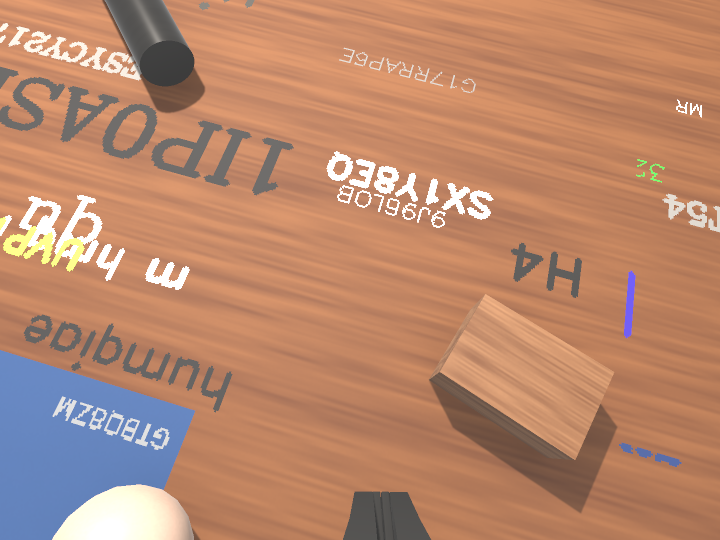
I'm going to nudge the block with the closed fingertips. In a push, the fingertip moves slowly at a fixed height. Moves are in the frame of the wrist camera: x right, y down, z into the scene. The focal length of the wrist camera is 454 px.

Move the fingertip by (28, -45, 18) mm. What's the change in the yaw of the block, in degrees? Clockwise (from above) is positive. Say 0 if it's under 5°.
47
